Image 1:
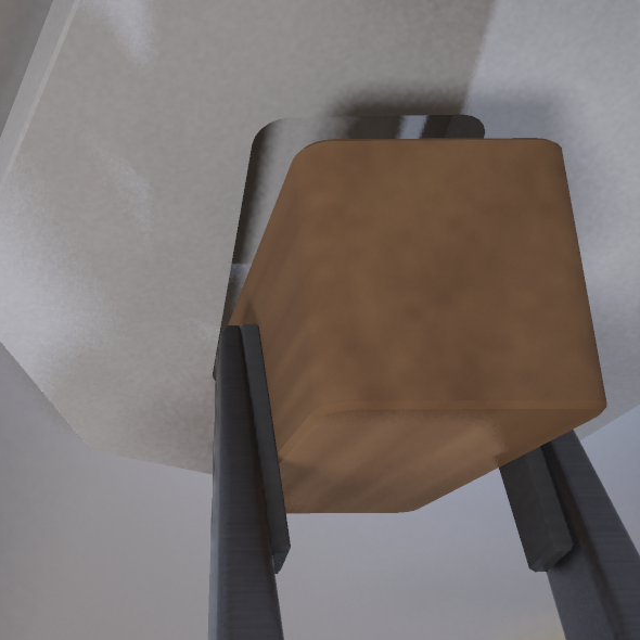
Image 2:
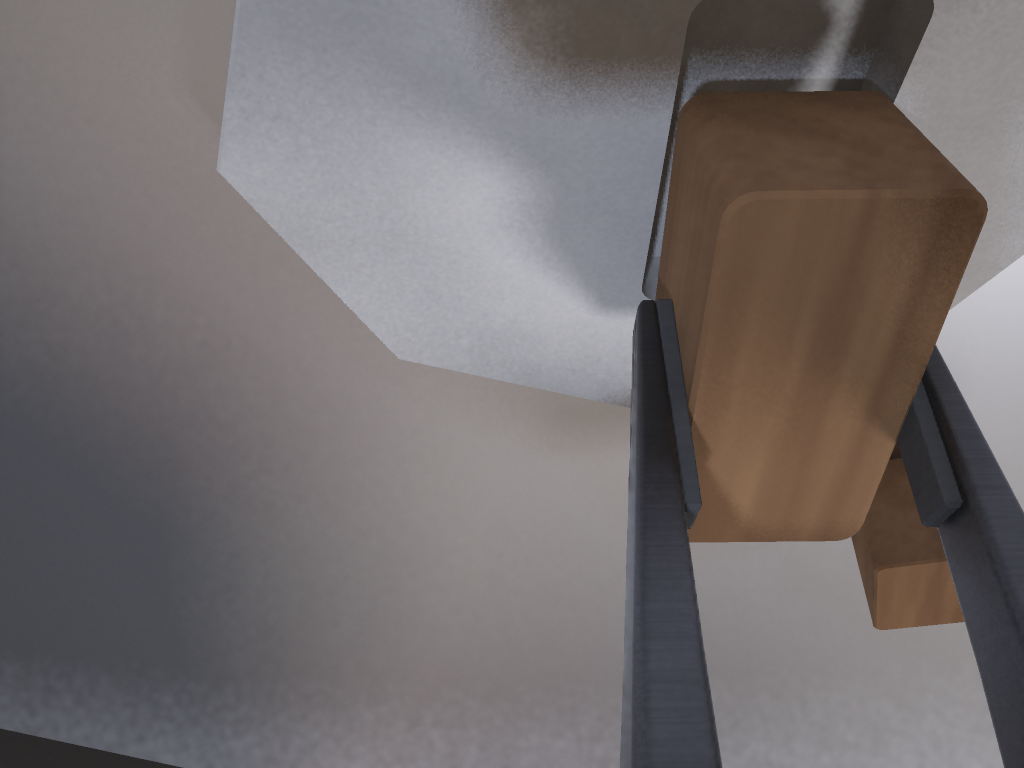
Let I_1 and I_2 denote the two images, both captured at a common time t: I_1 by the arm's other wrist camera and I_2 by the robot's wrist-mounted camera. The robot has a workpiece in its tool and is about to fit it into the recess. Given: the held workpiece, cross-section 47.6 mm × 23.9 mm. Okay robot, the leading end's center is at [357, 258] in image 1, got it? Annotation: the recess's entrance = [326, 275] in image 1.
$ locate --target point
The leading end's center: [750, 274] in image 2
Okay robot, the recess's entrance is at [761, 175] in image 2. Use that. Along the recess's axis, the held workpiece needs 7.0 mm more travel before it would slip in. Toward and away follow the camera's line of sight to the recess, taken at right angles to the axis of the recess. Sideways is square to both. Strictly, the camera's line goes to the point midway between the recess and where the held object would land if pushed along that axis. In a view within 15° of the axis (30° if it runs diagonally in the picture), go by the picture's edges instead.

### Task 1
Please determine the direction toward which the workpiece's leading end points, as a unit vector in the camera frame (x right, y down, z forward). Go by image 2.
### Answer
[-0.01, -0.64, 0.77]
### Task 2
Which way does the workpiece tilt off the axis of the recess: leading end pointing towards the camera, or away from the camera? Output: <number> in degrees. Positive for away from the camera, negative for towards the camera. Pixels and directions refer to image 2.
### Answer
16
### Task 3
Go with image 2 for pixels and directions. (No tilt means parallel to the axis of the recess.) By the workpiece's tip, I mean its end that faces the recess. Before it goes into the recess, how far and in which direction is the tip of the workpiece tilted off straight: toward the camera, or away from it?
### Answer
16° away from the camera
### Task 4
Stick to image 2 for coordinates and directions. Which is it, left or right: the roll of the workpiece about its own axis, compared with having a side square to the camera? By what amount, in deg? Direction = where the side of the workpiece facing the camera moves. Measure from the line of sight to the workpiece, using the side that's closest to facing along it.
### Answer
right, 28°
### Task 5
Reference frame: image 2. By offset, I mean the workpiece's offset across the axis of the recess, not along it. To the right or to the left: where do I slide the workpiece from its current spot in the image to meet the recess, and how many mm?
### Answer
To the right, 4.0 mm
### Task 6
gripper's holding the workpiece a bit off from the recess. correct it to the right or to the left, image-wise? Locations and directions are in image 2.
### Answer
to the right
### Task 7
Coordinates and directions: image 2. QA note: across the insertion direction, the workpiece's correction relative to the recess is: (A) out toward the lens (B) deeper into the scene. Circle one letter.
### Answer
A
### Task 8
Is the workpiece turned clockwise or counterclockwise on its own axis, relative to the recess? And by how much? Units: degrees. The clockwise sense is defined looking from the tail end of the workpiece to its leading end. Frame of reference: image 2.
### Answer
clockwise, 1°
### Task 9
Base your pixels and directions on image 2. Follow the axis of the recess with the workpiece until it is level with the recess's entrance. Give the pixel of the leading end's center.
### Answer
[741, 234]
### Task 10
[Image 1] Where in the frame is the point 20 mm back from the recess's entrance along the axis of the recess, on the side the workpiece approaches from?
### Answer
[353, 405]
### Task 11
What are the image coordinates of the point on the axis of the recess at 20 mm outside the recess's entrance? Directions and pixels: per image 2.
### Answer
[792, 302]
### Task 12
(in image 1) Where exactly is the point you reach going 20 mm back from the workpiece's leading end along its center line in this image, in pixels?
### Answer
[374, 429]
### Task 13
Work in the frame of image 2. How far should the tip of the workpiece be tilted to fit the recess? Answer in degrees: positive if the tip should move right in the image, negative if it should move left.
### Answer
+6°
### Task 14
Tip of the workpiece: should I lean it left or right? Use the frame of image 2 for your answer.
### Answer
Right.
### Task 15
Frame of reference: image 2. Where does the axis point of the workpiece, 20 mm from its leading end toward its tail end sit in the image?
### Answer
[791, 371]
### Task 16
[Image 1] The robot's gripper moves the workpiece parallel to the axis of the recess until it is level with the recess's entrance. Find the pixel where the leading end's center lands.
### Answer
[347, 215]
